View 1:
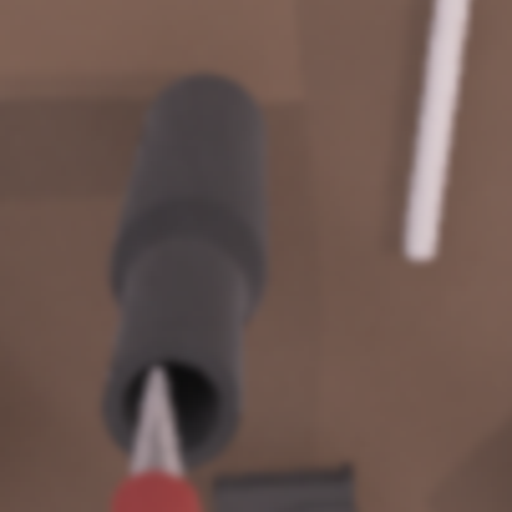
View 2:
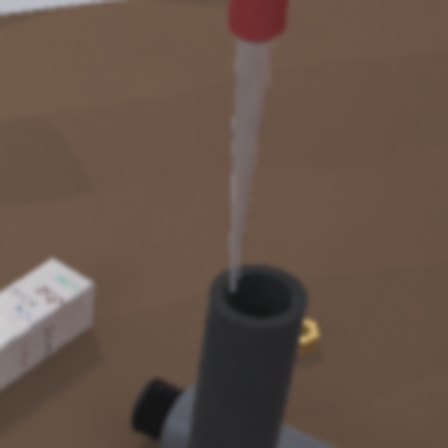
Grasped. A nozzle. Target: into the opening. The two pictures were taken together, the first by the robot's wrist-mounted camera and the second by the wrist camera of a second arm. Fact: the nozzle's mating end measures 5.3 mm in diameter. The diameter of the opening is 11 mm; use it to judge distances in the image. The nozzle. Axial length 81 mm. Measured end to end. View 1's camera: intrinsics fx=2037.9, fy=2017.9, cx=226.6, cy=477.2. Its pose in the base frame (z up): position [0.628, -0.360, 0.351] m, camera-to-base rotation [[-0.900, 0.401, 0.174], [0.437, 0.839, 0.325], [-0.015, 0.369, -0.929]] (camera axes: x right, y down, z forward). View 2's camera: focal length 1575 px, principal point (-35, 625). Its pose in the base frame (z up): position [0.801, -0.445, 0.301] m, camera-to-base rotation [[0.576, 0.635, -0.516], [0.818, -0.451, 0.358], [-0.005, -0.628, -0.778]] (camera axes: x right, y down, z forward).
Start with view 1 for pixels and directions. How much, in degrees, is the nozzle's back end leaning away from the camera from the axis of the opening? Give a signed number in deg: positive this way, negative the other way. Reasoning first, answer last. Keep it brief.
Tip at (156, 373)
30 mm back along its center line: (155, 463)
If it were straight, that would be at (141, 475)
The difference has a component of 14.2 px towards the camera
At about 9.93 px/mm, that's 14.2 / 9.93 = 1.4 mm
Its back end leans asin(1.4 / 30) = 3° that way, so its tip points away from the camera
So: -3

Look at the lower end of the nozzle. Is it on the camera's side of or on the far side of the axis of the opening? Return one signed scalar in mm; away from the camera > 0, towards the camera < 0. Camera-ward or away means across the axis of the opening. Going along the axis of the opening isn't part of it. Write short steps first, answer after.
View 1: tip at (156, 373), opening at (171, 407)
View 2: tip at (232, 290), opening at (258, 295)
Let g be the gap along the axis, d the offset away from view 1's camera, and s the offset to the right in view 1
s ≈ -2.1 mm
In view 1 it looks -3.4 mm out along the axis: 0.34 g + 0.94 d + 0.01 s = -3.4
In view 2 it looks 0.2 mm out along the axis: 0.78 g + 0.16 d + 0.6 s = 0.2
Solving: g = 2.8 mm, d = -4.6 mm
So: -4.6

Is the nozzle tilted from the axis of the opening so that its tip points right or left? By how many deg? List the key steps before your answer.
Tip at (156, 373)
30 mm back along its center line: (155, 463)
If it were straight, that would be at (141, 475)
The difference has a component of 12.5 px right
At about 10.79 px/mm, that's 12.5 / 10.79 = 1.2 mm
Its back end leans asin(1.2 / 30) = 2° that way, so its tip points left
So: 2 degrees left

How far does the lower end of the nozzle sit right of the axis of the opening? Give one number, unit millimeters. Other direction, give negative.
-2.1
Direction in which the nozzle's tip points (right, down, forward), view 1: [-0.03, -0.33, 0.94]
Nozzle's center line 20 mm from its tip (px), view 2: (243, 176)
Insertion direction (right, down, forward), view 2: [0.01, 0.63, 0.78]
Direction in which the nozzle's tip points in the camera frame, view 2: [0.05, 0.66, 0.75]
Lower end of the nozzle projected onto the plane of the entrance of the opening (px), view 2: (230, 304)
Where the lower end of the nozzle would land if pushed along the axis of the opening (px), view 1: (158, 365)

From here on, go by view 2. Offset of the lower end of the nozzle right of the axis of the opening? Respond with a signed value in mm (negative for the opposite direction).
-4.0

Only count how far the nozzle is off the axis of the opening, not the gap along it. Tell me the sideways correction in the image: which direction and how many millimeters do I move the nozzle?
Right, 4.0 mm

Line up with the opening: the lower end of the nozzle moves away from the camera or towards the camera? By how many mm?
3.1 mm away

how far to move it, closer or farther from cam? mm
farther, 3.1 mm
